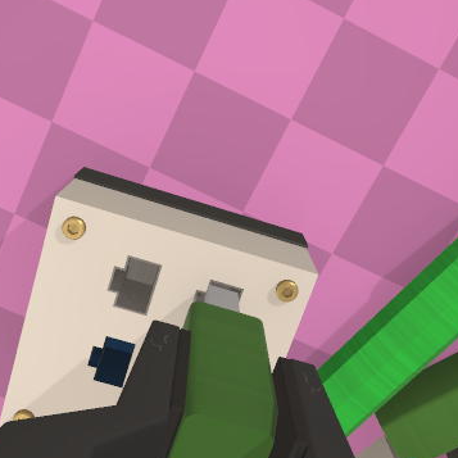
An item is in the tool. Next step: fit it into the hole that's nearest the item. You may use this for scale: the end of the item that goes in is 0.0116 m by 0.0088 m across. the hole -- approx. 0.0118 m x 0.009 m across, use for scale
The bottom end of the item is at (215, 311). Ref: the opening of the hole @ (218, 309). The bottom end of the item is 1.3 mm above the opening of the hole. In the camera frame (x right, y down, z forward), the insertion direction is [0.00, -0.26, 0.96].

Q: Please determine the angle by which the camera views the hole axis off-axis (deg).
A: 26.6 deg
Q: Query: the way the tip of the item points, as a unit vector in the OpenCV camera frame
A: [0.00, -0.26, 0.96]
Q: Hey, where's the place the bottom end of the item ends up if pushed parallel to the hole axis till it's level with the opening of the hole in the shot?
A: (215, 308)
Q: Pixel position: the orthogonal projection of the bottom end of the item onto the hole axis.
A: (218, 312)
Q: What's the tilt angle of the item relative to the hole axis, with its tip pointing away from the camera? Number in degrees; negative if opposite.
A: 0.0
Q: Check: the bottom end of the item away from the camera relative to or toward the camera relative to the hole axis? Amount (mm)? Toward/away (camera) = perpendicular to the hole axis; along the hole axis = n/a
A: toward, 0.2 mm
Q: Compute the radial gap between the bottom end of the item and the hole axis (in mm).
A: 0.7 mm
